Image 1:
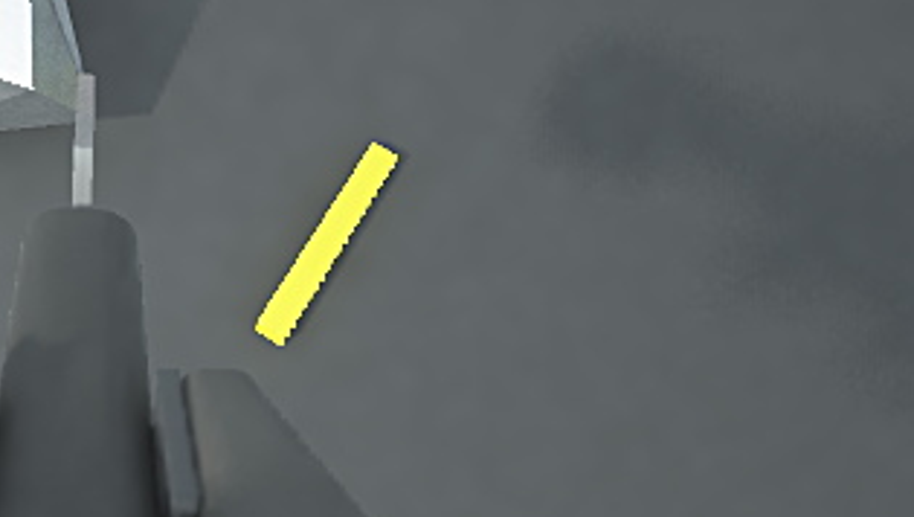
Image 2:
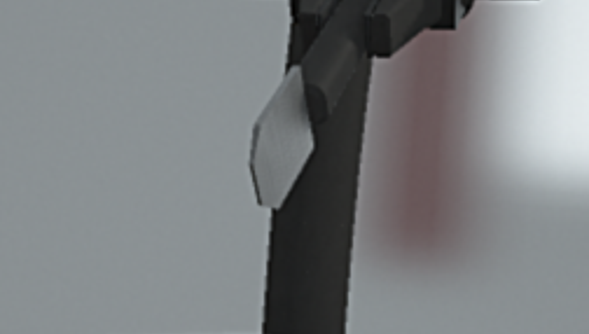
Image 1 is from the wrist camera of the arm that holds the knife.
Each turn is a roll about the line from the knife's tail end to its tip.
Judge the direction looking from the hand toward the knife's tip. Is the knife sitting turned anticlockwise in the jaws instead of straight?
no
